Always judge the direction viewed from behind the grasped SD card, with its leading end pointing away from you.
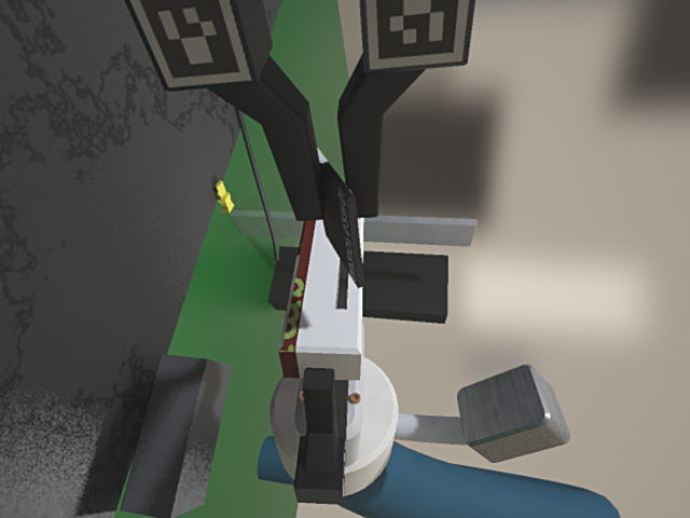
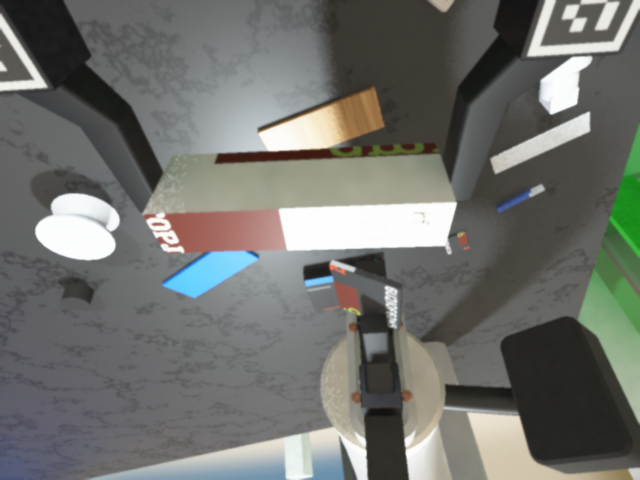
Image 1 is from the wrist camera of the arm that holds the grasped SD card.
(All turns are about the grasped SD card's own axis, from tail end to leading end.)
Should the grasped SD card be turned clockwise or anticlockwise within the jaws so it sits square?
Clockwise

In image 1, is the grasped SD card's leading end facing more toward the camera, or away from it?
Away

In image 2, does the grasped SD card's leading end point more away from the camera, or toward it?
Toward
